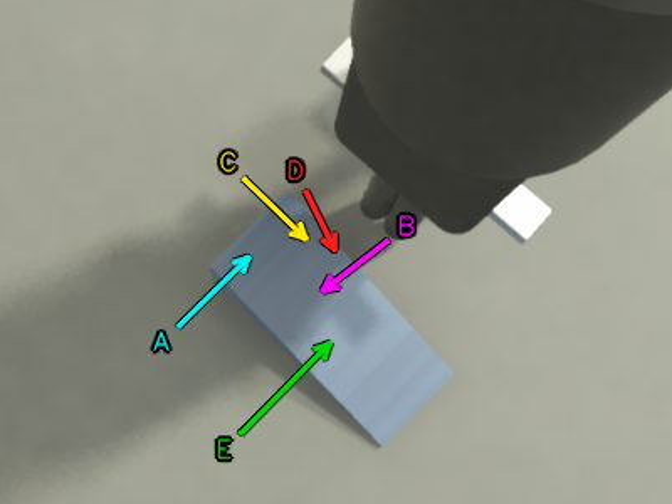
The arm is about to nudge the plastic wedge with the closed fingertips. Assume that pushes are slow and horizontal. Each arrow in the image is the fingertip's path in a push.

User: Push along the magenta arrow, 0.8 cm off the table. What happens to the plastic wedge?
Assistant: It slides along with almost no turn.
